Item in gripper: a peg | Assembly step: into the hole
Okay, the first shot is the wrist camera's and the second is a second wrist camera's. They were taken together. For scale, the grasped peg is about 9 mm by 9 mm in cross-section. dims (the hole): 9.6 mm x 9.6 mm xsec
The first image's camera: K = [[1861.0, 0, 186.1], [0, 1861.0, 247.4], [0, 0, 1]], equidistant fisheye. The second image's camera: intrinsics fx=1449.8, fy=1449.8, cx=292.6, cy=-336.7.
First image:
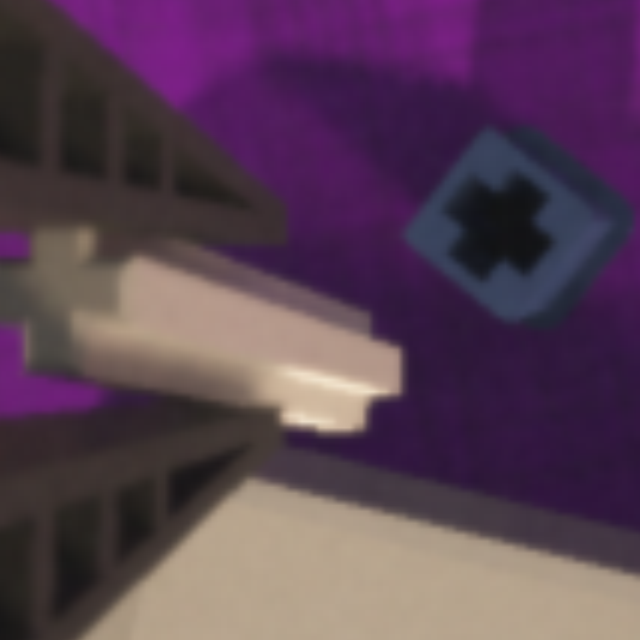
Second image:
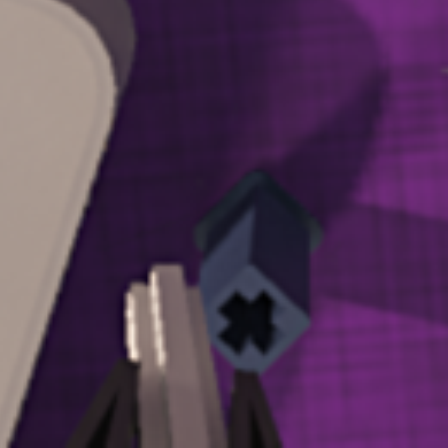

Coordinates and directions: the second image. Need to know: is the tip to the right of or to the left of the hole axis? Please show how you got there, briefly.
Tip at (163, 298), hole at (251, 322)
Gap along the axis ≈ 15.0 mm
Pushed straight in, it lands at (174, 245)
Its miss has a component of 86.7 px left
Scale that way ≈ 7.05 px/mm
Offset = 86.7 / 7.05 = 12.3 mm
Answer: Left
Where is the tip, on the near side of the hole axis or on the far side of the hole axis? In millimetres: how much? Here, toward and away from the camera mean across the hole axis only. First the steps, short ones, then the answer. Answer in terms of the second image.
Tip at (163, 298), hole at (251, 322)
Gap along the axis ≈ 15.0 mm
Pushed straight in, it lands at (174, 245)
Its miss has a component of 65.7 px to the near side
Scale that way ≈ 6.86 px/mm
Offset = 65.7 / 6.86 = 9.6 mm
Answer: 9.6 mm to the near side
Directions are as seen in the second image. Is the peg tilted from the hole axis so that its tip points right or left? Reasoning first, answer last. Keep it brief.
Tip at (163, 298)
30 mm back along its center line: (177, 411)
If it were straight, that would be at (136, 432)
The difference has a component of 37.7 px right
At about 9.03 px/mm, that's 37.7 / 9.03 = 4.2 mm
Its tail end leans asin(4.2 / 30) = 8° that way, so its tip points left
Answer: Left
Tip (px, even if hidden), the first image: (348, 371)
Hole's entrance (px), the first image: (498, 225)
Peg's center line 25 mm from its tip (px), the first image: (241, 342)
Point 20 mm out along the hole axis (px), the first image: (464, 222)
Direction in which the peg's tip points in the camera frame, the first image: [0.37, 0.14, 0.92]
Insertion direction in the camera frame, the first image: [0.29, 0.00, 0.96]
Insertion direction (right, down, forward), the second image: [0.01, -0.06, 1.00]
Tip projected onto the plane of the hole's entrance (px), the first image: (383, 360)
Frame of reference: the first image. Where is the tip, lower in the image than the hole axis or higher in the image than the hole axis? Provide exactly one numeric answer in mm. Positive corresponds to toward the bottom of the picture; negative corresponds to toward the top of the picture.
11.9
